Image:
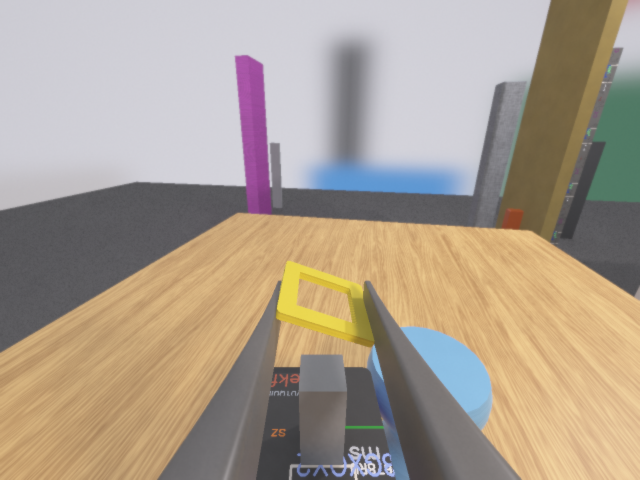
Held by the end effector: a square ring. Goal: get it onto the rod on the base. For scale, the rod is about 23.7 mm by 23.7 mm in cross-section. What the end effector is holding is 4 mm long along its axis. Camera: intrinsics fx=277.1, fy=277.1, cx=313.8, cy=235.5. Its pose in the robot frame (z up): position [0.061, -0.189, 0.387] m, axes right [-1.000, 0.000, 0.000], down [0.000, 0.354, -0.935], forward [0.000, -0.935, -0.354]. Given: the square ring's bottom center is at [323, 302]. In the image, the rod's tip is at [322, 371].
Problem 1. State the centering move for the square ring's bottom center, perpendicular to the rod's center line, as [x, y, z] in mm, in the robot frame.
[0.3, 6.7, 0.0]

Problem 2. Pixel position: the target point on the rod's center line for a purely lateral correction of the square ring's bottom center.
[323, 310]

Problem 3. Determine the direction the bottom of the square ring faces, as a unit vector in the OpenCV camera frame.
[-0.36, 0.86, 0.36]

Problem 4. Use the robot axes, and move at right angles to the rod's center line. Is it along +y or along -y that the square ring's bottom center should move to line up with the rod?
+y

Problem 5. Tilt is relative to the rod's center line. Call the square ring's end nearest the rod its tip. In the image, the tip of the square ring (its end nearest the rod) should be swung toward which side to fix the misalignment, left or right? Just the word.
right

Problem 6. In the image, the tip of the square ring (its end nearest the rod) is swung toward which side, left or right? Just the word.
left

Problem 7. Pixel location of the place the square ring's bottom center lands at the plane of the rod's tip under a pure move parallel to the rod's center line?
[322, 361]

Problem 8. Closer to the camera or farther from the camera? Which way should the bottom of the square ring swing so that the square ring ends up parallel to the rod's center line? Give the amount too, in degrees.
0.9° closer

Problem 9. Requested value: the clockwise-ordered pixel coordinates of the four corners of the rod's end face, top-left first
[300, 354], [342, 354], [347, 391], [298, 391]

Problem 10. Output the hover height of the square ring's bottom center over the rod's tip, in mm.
38.6

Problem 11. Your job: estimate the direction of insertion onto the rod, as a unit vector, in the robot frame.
[0.00, 0.00, -1.00]

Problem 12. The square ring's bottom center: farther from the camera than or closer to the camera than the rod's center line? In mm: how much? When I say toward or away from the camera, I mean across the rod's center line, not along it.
6.7 mm farther

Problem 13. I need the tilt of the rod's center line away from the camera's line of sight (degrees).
43.2

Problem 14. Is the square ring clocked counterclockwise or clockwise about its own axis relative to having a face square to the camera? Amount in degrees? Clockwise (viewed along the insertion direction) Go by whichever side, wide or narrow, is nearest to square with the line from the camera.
16.1° counterclockwise
